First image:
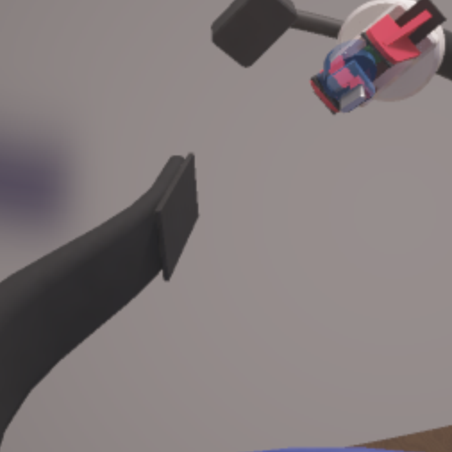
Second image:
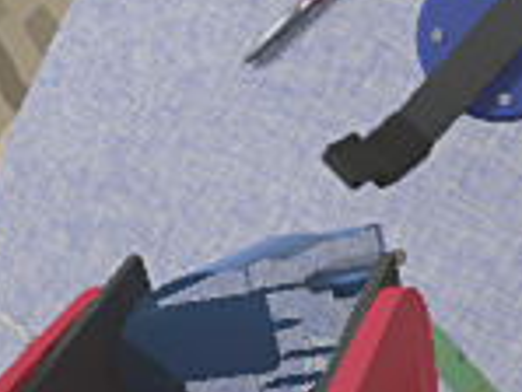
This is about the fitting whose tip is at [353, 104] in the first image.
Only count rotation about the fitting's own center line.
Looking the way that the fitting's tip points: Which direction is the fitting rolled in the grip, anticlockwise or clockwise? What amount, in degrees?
8° anticlockwise

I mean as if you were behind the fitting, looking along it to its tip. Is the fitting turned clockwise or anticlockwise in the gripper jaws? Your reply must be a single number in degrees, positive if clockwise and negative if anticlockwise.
-8
